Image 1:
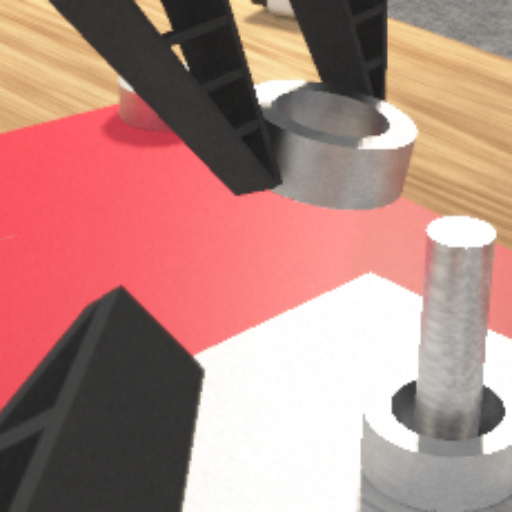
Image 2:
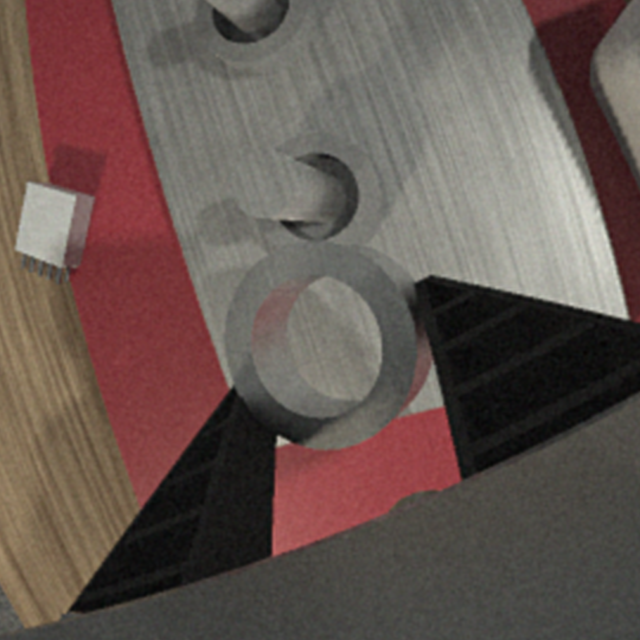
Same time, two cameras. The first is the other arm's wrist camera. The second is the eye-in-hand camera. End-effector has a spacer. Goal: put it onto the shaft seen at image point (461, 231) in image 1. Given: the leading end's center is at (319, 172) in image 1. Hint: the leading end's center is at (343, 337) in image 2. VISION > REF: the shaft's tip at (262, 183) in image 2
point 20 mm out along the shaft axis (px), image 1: (468, 132)
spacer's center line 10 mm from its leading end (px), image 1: (330, 125)
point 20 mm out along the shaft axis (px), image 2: (217, 173)
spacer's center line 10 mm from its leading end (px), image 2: (319, 345)
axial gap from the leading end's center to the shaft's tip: 3.1 mm
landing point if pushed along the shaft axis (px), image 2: (346, 334)
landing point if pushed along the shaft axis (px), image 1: (318, 187)

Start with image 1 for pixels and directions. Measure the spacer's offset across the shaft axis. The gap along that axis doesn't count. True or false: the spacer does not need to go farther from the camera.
True

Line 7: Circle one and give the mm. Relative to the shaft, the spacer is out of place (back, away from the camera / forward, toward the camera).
Back, away from the camera, 16.0 mm

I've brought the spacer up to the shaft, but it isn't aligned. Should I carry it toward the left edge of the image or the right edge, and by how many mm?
The right edge, 27.5 mm

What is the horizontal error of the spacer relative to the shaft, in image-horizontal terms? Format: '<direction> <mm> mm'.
left 27.5 mm

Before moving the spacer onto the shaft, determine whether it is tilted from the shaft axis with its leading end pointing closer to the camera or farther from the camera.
closer

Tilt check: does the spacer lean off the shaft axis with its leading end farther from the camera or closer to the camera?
closer

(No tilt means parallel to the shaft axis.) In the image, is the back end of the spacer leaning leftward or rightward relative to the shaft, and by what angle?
Rightward, 10°

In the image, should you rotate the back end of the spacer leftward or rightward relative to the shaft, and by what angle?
Leftward, 10°

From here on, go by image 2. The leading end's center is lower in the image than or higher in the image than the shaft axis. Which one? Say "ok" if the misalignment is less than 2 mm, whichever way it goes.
lower

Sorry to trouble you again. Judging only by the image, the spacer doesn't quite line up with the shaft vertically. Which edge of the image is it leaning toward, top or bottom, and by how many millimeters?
Bottom, 29.8 mm

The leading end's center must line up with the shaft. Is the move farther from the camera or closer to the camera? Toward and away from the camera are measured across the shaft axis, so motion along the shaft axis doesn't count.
farther

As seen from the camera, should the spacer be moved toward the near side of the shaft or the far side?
far
